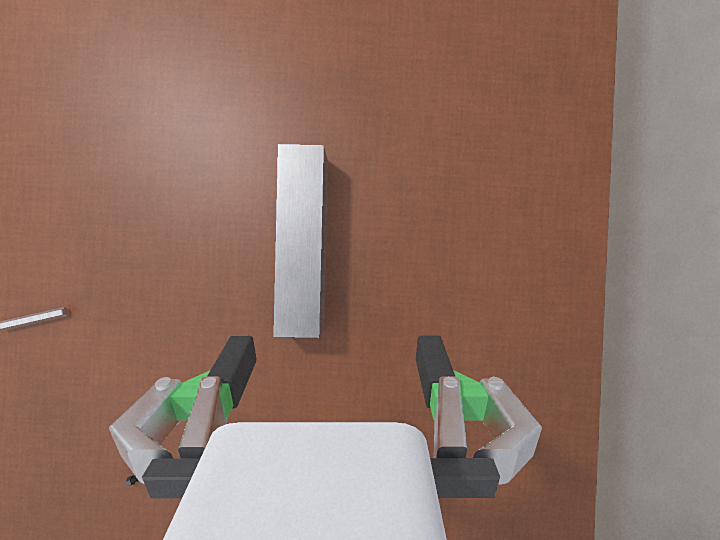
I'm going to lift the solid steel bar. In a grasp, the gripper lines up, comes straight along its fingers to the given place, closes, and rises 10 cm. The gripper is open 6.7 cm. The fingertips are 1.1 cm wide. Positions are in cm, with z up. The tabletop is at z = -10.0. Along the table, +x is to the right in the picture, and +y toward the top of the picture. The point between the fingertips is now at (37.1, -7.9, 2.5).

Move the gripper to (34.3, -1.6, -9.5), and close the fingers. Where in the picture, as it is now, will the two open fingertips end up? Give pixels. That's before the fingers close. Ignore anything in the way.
(267, 231) and (354, 231)

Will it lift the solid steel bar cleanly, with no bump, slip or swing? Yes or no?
Yes
